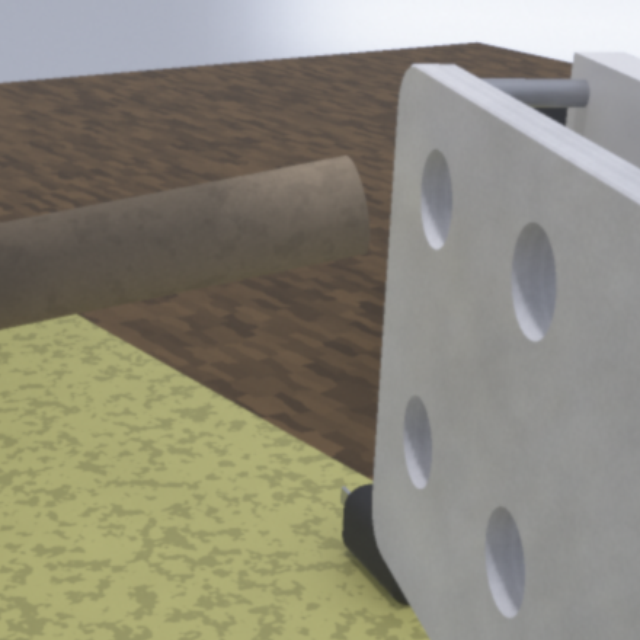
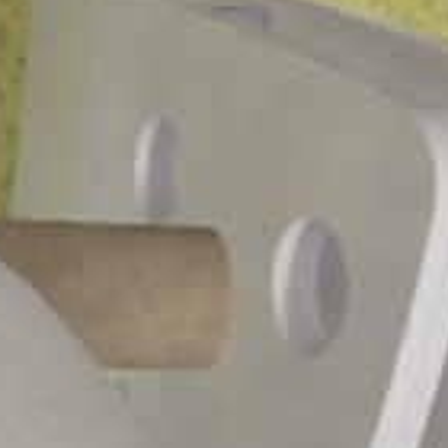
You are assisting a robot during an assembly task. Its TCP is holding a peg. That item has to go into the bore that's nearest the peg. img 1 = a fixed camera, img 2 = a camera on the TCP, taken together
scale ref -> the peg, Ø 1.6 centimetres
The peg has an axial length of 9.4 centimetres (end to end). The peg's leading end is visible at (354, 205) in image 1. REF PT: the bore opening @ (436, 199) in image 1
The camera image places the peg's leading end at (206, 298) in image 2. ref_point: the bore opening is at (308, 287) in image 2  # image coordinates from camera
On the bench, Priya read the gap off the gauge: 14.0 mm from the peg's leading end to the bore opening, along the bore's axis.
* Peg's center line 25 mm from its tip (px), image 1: (202, 235)
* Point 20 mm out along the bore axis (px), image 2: (163, 292)
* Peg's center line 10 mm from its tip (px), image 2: (123, 296)
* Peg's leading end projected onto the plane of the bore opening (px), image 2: (304, 294)
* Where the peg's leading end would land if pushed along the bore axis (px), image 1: (438, 203)
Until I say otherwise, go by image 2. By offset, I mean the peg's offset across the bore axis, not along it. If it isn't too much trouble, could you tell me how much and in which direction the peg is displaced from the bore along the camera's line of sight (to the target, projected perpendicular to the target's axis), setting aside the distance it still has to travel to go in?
0.8 mm away from the camera
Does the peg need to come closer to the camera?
Yes.
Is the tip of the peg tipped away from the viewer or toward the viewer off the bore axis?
Toward
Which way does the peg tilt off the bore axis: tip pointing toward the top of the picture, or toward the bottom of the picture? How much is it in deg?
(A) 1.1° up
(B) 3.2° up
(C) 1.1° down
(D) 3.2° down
D
